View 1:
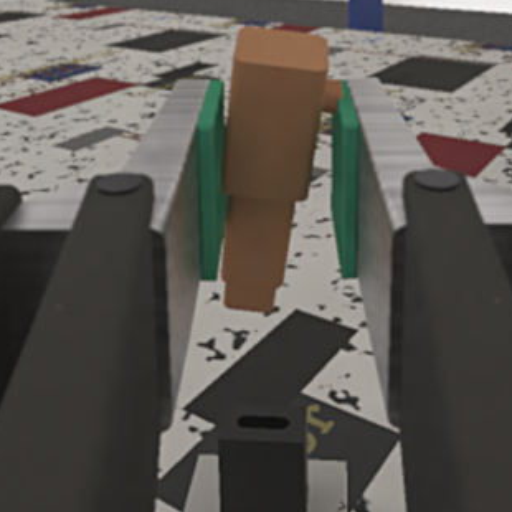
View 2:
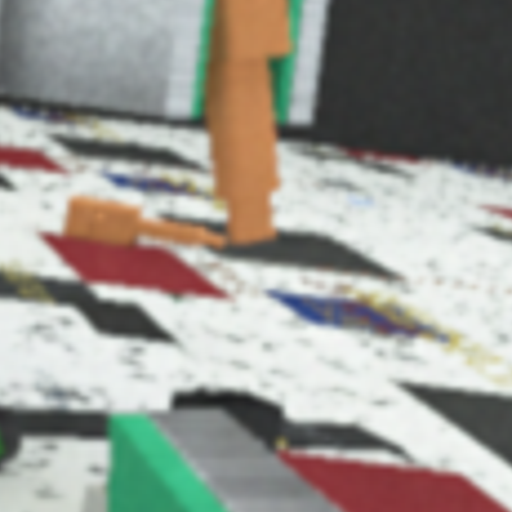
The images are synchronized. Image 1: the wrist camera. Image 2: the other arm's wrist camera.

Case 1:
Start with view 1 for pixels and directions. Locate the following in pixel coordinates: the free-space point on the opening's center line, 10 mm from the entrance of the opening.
[262, 372]

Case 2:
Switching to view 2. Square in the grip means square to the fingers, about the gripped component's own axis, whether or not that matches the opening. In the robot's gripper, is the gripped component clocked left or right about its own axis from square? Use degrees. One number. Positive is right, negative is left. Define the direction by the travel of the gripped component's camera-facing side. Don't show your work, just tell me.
-3

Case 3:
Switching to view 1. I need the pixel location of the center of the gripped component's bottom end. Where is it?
[248, 306]

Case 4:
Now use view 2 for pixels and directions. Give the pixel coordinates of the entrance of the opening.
[228, 398]

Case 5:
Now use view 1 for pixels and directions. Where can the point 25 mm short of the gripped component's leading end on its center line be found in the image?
[263, 188]

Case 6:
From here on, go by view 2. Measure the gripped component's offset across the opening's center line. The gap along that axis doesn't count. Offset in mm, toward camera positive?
-3.1 mm

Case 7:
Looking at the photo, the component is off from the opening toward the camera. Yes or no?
No

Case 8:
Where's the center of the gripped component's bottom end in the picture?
[252, 240]

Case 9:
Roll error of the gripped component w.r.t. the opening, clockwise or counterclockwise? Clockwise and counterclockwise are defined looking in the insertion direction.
counterclockwise

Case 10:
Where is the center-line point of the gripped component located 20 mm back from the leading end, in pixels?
[238, 110]

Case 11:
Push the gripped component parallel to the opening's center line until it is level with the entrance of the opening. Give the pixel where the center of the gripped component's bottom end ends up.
[225, 393]

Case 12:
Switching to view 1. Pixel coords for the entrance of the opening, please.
[263, 422]

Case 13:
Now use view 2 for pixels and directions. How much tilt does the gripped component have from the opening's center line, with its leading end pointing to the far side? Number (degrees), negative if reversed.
-2

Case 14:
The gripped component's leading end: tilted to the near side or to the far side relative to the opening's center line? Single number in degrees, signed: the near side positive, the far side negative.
2

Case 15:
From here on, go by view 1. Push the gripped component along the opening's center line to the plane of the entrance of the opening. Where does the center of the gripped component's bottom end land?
[251, 432]

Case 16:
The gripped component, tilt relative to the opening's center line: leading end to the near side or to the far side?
far side
